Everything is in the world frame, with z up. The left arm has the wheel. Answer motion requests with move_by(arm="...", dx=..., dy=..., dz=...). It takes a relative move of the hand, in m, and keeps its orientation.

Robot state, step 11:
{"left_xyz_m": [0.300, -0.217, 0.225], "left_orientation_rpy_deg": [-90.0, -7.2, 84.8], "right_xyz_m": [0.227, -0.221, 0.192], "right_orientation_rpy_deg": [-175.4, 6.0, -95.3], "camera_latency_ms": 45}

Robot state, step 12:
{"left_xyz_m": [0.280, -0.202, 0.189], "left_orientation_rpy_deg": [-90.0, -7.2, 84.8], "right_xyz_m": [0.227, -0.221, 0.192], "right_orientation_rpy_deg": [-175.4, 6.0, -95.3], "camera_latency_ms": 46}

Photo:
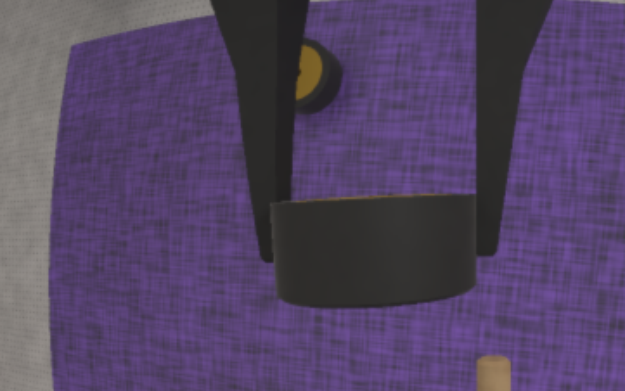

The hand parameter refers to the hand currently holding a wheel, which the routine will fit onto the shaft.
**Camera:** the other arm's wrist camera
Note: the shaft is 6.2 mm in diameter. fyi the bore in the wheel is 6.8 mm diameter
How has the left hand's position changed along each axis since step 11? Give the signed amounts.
[-0.020, 0.015, -0.036]
